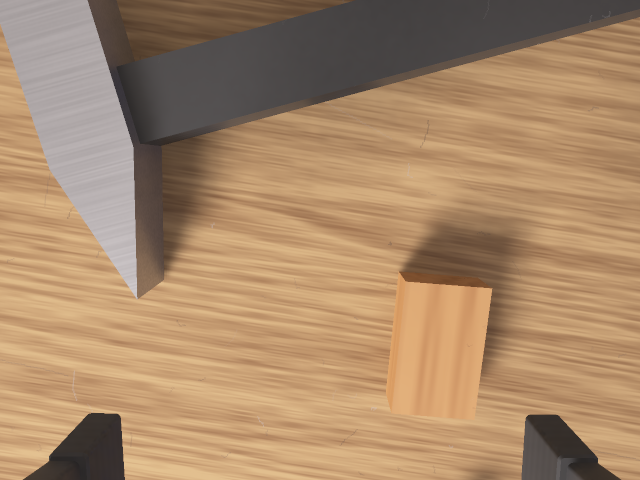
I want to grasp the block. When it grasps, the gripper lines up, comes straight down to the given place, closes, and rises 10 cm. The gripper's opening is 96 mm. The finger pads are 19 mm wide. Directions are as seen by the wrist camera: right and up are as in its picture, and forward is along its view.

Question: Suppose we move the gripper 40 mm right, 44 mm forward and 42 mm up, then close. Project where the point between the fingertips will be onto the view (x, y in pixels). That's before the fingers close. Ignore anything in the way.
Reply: (444, 269)

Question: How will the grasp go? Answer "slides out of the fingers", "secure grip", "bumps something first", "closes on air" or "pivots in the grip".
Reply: secure grip

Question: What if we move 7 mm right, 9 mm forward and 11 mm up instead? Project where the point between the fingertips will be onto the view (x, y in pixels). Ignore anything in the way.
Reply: (351, 398)

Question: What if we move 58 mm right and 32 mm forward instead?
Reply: (512, 409)
